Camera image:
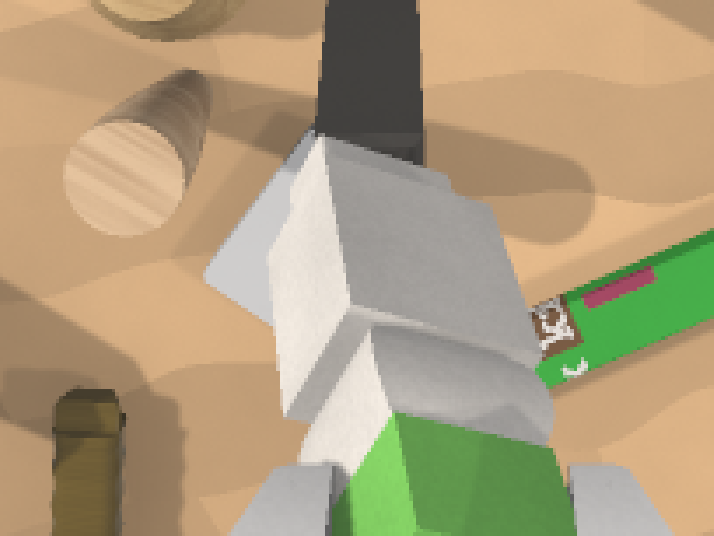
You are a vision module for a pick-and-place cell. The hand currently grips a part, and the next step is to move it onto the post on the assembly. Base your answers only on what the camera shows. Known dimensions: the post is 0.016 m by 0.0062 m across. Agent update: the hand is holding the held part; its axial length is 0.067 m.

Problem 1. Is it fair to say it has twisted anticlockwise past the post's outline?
No
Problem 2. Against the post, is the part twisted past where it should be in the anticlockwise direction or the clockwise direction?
clockwise
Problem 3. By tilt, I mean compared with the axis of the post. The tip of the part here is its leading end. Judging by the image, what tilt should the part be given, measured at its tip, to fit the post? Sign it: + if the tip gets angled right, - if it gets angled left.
8°
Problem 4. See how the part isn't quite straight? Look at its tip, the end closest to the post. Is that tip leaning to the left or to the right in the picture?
Left
